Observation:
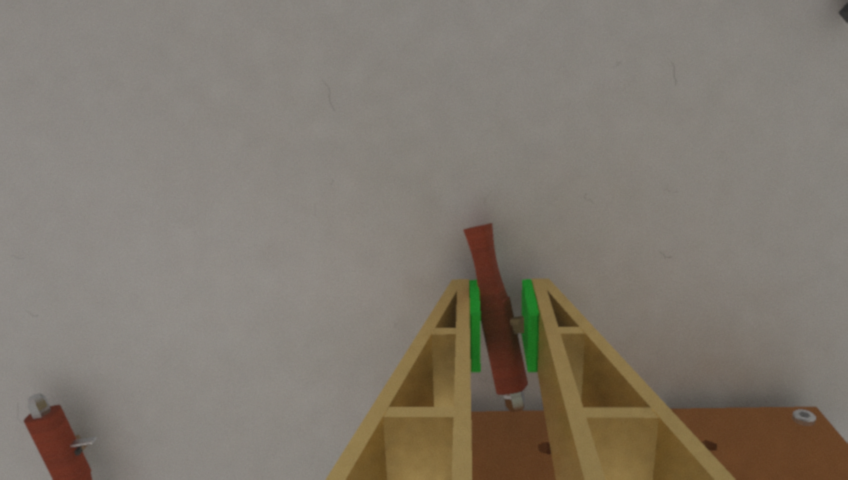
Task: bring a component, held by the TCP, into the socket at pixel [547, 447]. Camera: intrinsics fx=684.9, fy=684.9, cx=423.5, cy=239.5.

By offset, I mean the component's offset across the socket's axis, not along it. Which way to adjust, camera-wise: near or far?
Near.

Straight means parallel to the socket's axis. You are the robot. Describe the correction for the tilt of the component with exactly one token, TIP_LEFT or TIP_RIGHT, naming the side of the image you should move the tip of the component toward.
TIP_LEFT

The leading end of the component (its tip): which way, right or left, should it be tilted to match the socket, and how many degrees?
Left, 12°

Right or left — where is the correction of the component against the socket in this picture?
Right

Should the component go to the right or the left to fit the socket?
It should go to the right.

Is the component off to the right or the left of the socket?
It's off to the left.

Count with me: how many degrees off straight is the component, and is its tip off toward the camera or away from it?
16 degrees, toward the camera.

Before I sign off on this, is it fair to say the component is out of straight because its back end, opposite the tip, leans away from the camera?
Yes

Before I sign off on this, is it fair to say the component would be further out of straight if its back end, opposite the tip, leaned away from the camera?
Yes
